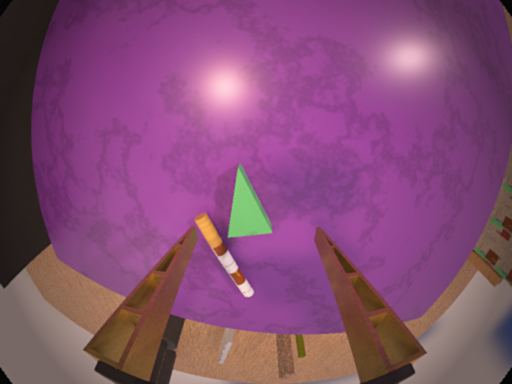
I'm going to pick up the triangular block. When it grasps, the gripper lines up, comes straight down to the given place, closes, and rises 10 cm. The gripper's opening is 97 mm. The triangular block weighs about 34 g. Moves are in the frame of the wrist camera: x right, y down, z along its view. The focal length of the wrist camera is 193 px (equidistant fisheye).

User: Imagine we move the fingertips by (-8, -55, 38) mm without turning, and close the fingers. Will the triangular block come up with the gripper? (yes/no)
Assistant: yes

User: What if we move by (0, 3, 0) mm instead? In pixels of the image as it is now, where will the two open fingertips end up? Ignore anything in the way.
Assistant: (197, 235) and (315, 236)
